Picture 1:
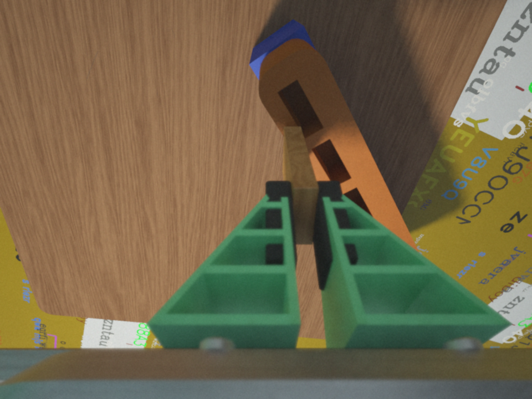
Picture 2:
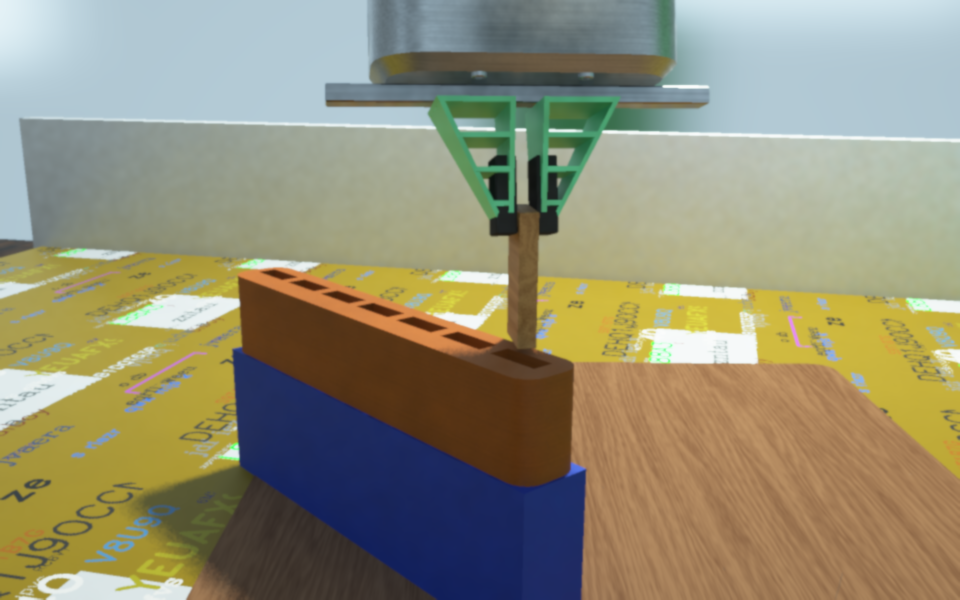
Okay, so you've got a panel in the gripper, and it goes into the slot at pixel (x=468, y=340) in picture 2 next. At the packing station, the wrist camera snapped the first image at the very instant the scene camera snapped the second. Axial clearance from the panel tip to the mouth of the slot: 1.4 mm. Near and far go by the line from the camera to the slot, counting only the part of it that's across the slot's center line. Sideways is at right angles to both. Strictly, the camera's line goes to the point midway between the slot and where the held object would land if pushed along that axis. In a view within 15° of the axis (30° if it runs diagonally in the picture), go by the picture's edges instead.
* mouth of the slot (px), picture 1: (332, 164)
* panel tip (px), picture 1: (291, 149)
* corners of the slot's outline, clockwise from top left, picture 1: (311, 149), (329, 138), (351, 178), (334, 187)
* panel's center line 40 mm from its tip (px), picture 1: (301, 206)
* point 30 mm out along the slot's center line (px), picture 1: (348, 204)
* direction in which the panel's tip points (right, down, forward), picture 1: [-0.01, -0.54, 0.84]
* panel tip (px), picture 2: (521, 340)
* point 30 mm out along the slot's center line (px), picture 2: (468, 256)
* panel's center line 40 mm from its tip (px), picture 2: (523, 225)
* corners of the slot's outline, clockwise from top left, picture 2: (440, 335), (457, 331), (497, 344), (479, 349)
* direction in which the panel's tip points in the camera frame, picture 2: [-0.01, 0.97, 0.25]
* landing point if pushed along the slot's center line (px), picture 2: (521, 344)
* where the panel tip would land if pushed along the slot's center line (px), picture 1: (290, 148)
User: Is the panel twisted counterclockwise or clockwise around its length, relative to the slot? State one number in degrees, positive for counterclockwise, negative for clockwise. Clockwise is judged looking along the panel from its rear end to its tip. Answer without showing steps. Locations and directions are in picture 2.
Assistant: -32.5
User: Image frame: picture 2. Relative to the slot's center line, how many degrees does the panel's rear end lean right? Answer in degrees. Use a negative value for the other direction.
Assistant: 0.0
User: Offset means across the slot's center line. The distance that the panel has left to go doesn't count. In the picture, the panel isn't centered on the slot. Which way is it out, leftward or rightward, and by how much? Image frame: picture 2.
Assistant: Rightward, 18.4 mm
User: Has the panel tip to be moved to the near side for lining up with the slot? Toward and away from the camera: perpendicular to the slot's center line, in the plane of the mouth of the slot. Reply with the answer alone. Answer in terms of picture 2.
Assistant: no
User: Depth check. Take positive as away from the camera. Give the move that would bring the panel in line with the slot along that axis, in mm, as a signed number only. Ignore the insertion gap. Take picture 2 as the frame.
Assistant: +4.0
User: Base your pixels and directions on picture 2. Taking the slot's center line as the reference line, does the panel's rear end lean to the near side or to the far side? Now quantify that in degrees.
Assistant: 0.0 degrees
